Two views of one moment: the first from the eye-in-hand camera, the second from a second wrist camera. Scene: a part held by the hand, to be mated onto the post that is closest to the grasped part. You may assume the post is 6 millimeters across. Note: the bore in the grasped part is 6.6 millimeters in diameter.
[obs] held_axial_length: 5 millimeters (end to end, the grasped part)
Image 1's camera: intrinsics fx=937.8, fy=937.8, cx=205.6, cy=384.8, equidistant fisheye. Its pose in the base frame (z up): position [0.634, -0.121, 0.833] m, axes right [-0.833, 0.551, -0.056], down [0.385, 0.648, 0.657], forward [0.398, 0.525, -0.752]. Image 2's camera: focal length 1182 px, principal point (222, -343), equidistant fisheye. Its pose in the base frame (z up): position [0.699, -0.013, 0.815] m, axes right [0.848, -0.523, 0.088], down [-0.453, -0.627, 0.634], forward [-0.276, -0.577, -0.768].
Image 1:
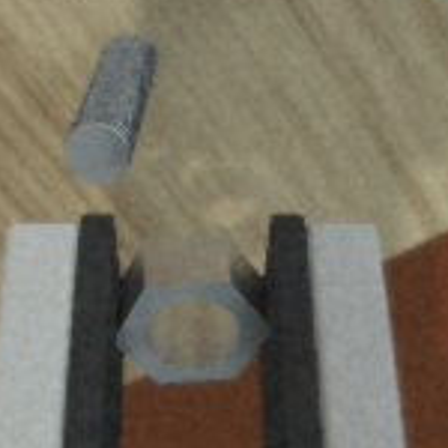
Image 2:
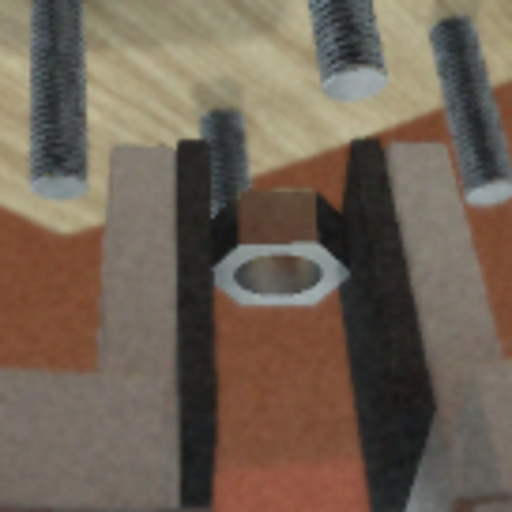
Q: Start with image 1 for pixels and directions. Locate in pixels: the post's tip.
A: (96, 155)
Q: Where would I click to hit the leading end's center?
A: (189, 284)
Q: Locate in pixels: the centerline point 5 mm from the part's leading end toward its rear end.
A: (192, 334)
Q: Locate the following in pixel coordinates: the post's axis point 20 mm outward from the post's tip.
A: (51, 294)
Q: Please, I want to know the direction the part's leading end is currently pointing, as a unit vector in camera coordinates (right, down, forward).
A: [-0.05, -0.77, 0.64]
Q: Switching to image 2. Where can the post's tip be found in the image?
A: (355, 86)
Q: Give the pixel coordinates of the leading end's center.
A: (277, 220)
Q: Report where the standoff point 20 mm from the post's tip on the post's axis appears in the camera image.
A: (393, 298)
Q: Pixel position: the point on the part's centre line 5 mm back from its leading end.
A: (278, 274)
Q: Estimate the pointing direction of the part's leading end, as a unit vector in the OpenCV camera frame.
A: [0.01, -0.51, 0.86]
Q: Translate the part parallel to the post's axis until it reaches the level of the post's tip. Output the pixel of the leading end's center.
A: (258, 74)
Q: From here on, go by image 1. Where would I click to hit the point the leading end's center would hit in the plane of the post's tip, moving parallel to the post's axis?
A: (200, 192)
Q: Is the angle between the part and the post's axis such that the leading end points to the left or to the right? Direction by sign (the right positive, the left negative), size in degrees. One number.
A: -7.8
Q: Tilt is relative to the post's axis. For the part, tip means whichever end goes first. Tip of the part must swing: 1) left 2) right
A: 2
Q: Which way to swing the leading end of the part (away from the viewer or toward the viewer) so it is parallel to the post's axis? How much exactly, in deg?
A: 7.3° away
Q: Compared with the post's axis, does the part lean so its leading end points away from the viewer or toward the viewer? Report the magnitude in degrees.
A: 7.3° toward
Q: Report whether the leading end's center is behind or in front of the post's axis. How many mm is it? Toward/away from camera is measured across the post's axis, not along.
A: 1 mm behind
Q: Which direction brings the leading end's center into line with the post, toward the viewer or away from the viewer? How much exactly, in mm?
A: 1 mm toward
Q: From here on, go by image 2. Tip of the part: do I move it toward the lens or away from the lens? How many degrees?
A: Toward the lens, 9.7°
